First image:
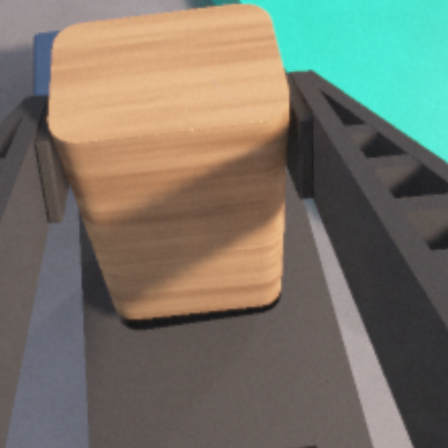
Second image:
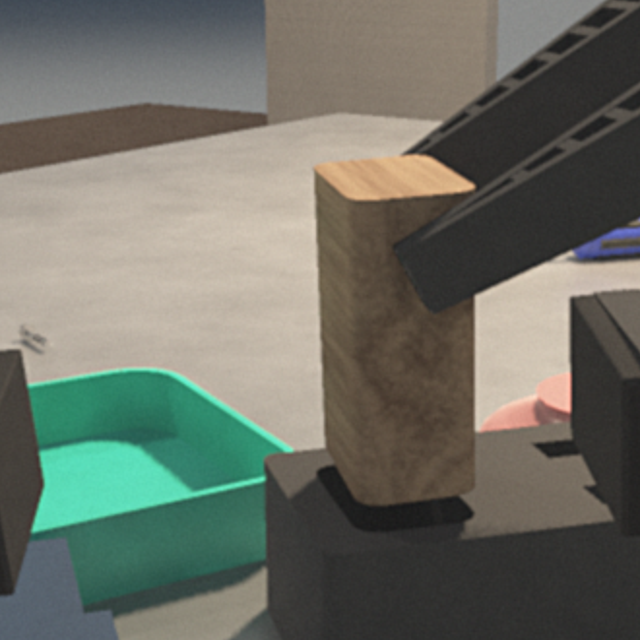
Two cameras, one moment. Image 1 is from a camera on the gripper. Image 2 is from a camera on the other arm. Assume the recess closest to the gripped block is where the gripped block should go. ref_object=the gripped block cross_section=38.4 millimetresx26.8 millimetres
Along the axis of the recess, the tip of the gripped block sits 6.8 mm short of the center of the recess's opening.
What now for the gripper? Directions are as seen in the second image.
Tilt the gripped block's tail end 3 degrees to the far side, pivoting on its lower end. Turn it 3 degrees counterclockwise, as seen from its tail end. Move the gripped block 1.1 mm left. Then guide it straight in.
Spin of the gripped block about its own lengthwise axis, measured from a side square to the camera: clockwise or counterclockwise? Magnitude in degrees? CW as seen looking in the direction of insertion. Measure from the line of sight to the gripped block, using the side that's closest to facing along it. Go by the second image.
15 degrees counterclockwise
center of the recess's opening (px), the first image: (193, 265)
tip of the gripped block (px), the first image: (193, 257)
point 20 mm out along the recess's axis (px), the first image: (190, 226)
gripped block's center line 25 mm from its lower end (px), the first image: (184, 200)
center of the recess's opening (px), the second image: (392, 492)
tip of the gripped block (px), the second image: (397, 463)
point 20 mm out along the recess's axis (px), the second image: (392, 408)
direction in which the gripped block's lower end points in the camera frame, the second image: [0.04, 0.95, 0.31]
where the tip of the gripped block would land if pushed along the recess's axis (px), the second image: (396, 491)
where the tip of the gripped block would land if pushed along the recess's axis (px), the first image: (194, 270)
